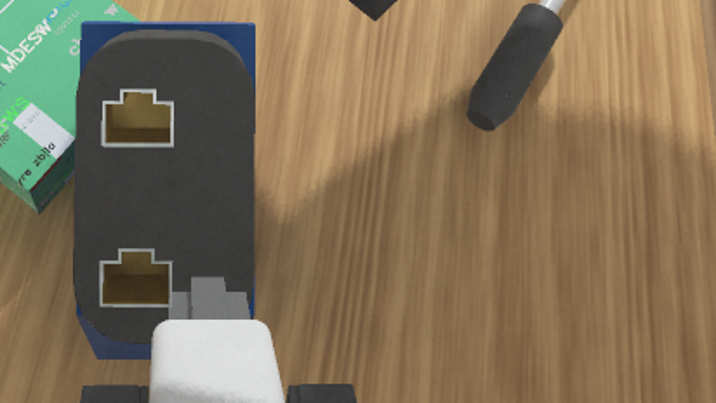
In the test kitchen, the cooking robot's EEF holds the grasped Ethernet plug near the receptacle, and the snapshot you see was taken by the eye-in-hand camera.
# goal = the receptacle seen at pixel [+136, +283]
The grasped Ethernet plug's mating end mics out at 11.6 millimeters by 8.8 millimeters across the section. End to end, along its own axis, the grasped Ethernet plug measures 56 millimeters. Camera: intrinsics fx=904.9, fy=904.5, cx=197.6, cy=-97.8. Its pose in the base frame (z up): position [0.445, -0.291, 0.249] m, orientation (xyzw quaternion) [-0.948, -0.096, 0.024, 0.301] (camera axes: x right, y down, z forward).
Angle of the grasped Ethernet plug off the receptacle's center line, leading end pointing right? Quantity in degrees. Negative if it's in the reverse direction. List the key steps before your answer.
Leading end at (207, 312)
20 mm back along its center line: (212, 384)
If it were straight, that would be at (210, 374)
The difference has a component of 3.1 px right
At about 7.72 px/mm, that's 3.1 / 7.72 = 0.4 mm
Its tail end leans asin(0.4 / 20) = 1° that way, so its leading end points left
Answer: -1

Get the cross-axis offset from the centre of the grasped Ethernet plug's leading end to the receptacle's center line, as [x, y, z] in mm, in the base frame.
[-11.2, -7.6, -3.3]

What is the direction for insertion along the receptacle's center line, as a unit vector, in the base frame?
[-0.10, 0.52, -0.85]

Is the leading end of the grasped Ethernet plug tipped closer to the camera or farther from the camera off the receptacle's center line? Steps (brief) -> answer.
If it were straight, the grasped Ethernet plug would be seen about 21° from end-on
It's seen about 25° from end-on
Its tail end leans 25 - 21 = 4° farther from the camera, so its leading end points closer to the camera
Answer: closer

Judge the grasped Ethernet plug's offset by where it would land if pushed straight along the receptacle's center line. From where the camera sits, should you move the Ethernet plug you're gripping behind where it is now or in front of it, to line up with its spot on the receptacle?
Behind

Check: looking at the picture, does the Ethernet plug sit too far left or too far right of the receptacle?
Too far right

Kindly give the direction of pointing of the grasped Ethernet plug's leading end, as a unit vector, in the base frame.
[-0.13, 0.57, -0.81]

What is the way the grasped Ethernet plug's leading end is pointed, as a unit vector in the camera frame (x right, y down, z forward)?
[-0.03, -0.01, 1.00]

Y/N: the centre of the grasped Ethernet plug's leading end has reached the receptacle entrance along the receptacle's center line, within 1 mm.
no

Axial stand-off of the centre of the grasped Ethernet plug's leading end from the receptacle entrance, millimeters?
29.2 mm

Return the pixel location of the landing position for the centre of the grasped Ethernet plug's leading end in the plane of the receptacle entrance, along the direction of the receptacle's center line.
(204, 249)
